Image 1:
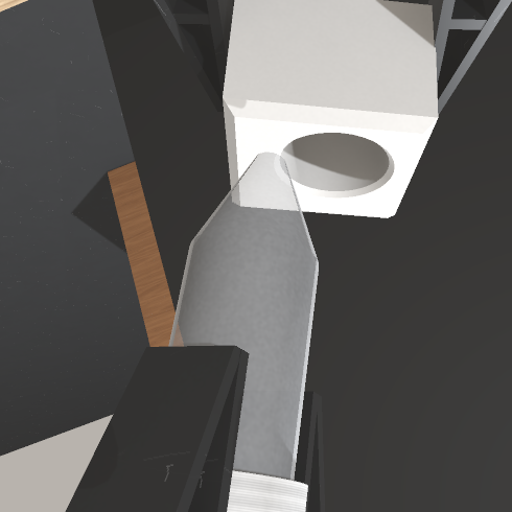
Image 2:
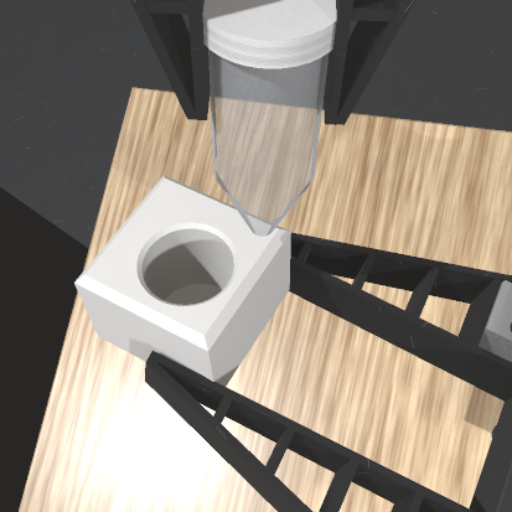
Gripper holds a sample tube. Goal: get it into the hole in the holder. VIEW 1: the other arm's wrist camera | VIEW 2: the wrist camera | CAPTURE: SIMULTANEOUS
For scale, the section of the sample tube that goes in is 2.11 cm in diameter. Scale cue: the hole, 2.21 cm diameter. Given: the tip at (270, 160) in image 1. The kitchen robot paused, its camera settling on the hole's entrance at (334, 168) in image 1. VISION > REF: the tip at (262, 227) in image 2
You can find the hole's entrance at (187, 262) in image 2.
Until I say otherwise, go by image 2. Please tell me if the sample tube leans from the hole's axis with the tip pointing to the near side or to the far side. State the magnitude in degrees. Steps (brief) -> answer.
Tip at (262, 227)
50 mm back along its center line: (269, 34)
If it were straight, that would be at (256, 44)
The difference has a component of 8.8 px to the far side
At about 3.95 px/mm, that's 8.8 / 3.95 = 2.2 mm
Its back end leans asin(2.2 / 50) = 3° that way, so its tip points to the near side
Final answer: 3° to the near side
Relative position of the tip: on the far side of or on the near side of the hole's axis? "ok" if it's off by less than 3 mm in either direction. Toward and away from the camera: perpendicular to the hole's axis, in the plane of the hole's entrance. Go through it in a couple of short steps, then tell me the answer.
Image 2: tip at (262, 227), hole at (187, 262)
Image 1: tip at (270, 160), hole at (334, 168)
Let g be the gap along the axis, d the offset away from image 2's camera, and s the offset to the right in image 2
s ≈ 18.3 mm
In image 2 it looks 4.9 mm out along the axis: 0.58 g + 0.81 d - 0.07 s = 4.9
In image 1 it looks -0.9 mm out along the axis: 0.85 g + 0.28 d - 0.45 s = -0.9
Solving: g = 8.0 mm, d = 1.9 mm
Final answer: ok
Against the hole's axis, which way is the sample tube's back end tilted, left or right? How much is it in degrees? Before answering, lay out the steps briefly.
Tip at (262, 227)
50 mm back along its center line: (269, 34)
If it were straight, that would be at (256, 44)
The difference has a component of 14.5 px right
At about 5.86 px/mm, that's 14.5 / 5.86 = 2.5 mm
Its back end leans asin(2.5 / 50) = 3° that way, so its tip points left
Final answer: 3° right
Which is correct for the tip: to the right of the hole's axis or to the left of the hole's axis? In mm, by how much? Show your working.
Tip at (262, 227), hole at (187, 262)
Gap along the axis ≈ 8.1 mm
Pushed straight in, it lands at (262, 248)
Its miss has a component of 76.4 px right
Scale that way ≈ 4.18 px/mm
Offset = 76.4 / 4.18 = 18.3 mm
Final answer: 18.3 mm right
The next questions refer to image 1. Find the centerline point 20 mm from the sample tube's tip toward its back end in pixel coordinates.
(253, 265)
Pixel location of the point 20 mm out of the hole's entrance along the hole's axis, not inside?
(330, 259)
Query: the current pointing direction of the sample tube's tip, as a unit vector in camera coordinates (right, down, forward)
[0.11, -0.92, 0.38]
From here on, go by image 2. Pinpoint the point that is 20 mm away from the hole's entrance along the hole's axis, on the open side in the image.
(177, 208)
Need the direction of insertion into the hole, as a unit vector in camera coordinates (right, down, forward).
[0.03, 0.49, 0.87]
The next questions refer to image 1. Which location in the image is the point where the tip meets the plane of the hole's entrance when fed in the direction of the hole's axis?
(273, 122)
